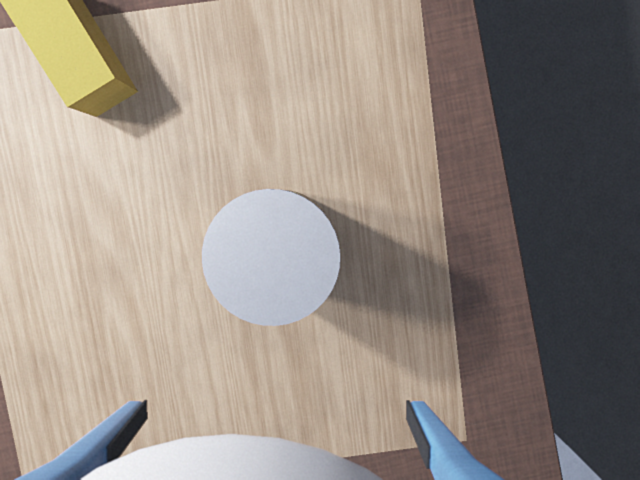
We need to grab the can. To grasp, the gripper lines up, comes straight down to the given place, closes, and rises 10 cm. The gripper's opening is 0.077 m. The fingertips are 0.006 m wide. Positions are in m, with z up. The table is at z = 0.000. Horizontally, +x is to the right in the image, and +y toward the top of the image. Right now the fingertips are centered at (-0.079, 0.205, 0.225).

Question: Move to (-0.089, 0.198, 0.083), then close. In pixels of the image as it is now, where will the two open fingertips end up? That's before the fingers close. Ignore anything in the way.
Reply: (213, 310) and (341, 311)

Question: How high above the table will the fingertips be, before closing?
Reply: 0.083 m

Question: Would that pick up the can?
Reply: No.

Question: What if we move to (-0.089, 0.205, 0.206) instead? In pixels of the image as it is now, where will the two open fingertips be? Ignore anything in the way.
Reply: (137, 383) and (365, 384)

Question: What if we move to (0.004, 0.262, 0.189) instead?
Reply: (406, 212) and (616, 213)
